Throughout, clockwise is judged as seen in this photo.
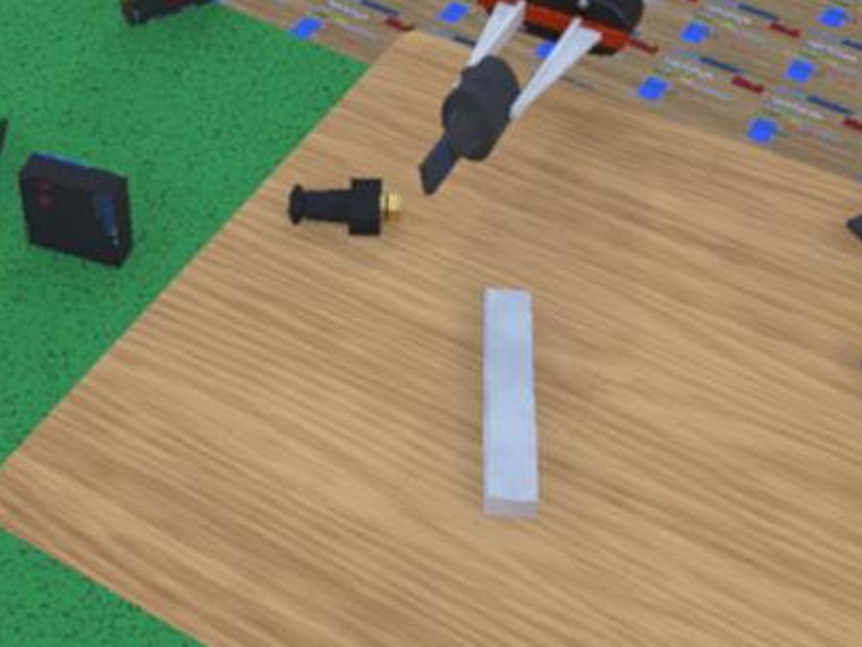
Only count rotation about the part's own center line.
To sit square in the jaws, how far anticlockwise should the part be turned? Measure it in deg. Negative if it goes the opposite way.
-16
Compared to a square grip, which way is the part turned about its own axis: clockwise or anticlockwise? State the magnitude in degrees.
16° anticlockwise
